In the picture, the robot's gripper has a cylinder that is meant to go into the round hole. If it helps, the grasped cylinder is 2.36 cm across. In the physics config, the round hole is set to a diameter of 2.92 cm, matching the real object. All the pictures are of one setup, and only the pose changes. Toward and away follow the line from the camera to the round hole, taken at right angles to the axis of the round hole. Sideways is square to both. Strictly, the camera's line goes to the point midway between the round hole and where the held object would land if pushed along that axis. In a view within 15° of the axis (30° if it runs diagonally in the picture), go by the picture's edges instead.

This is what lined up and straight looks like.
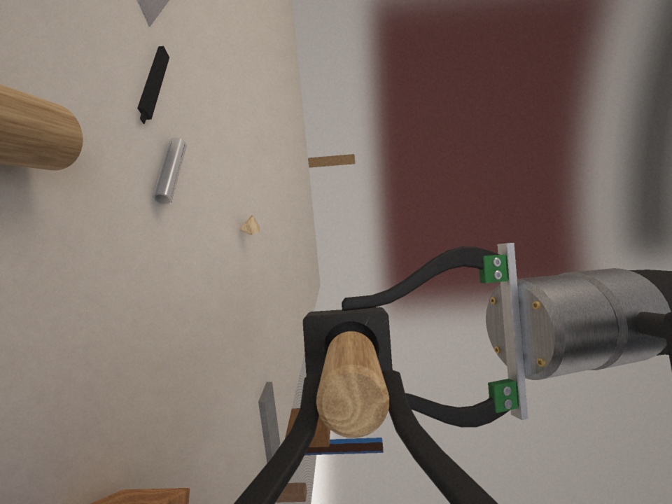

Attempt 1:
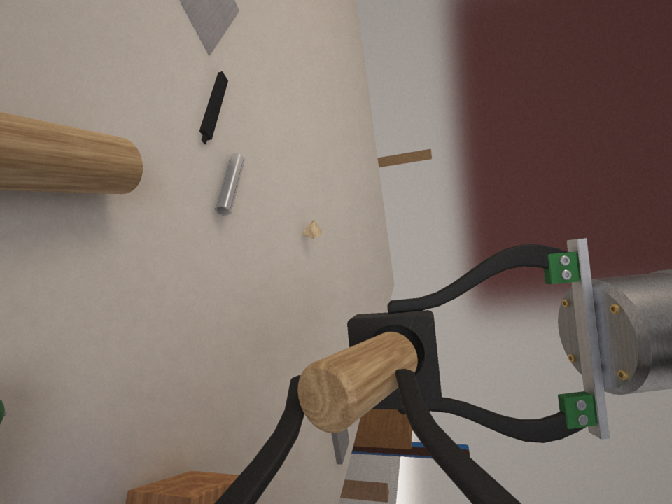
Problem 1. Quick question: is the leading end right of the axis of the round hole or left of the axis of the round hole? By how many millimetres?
right, 0.9 mm

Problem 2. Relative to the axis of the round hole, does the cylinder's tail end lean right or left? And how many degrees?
left, 17 deg

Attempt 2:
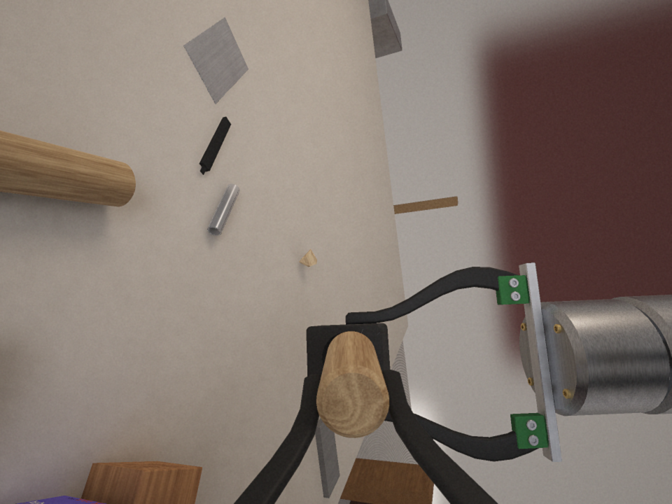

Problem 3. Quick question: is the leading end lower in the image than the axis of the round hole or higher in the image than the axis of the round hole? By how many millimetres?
higher, 1.2 mm

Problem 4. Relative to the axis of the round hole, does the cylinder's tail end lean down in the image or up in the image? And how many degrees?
down, 13 deg

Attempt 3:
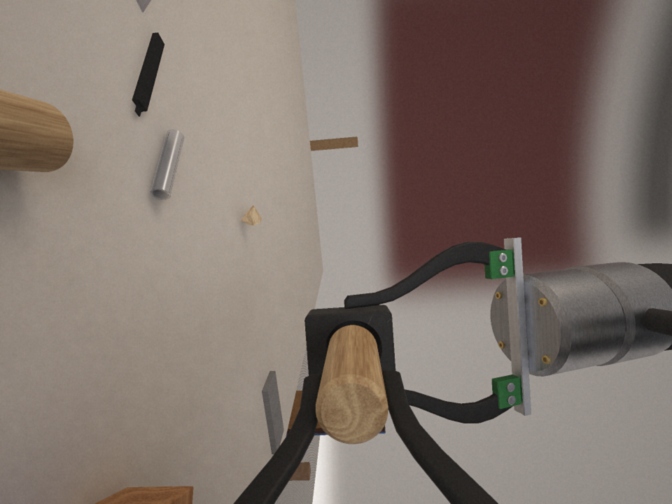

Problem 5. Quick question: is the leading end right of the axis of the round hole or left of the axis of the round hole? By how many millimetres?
left, 0.5 mm

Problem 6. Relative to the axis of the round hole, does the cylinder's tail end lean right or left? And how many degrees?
left, 1 deg

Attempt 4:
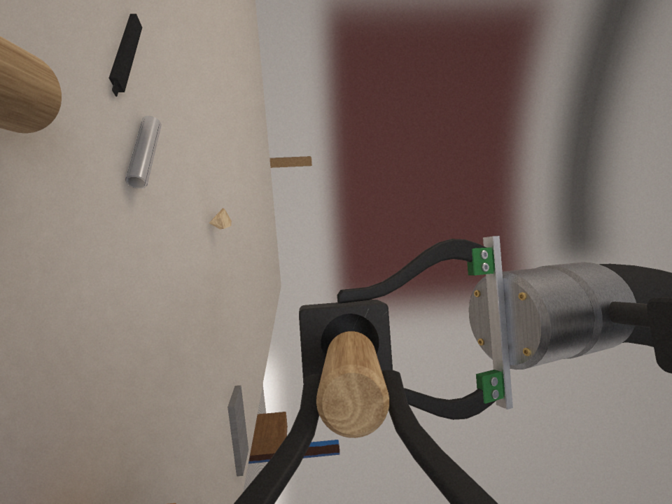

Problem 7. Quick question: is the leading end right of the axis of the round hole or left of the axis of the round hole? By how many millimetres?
right, 0.3 mm

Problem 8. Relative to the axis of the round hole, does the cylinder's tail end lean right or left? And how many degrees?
left, 7 deg

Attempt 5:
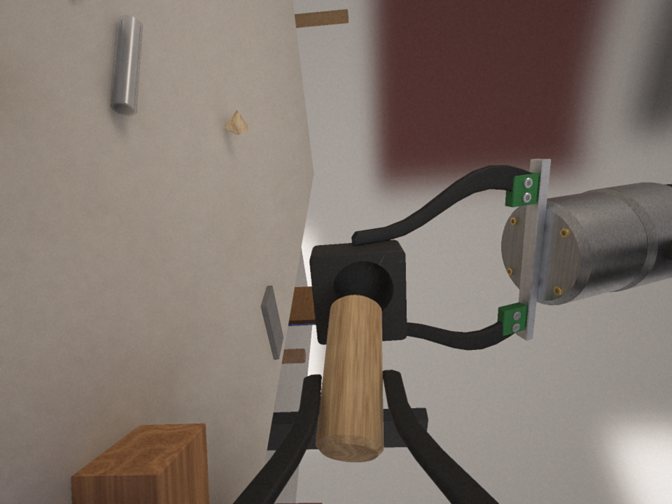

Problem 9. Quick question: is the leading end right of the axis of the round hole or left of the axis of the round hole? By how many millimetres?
left, 4.3 mm

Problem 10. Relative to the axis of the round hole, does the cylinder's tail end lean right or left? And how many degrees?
left, 7 deg

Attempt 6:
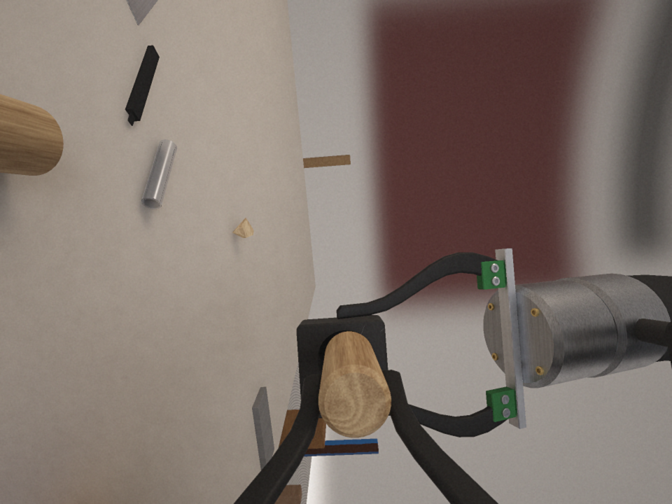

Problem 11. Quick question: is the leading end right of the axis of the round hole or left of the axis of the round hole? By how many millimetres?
right, 1.4 mm

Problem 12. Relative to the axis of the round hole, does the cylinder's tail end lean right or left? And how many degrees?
right, 1 deg

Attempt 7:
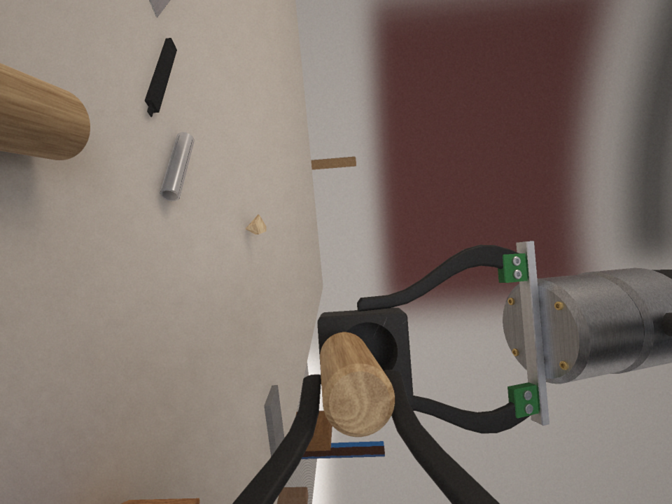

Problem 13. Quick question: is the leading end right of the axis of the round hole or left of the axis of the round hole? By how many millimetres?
left, 12.0 mm

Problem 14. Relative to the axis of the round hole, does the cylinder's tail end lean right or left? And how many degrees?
right, 5 deg
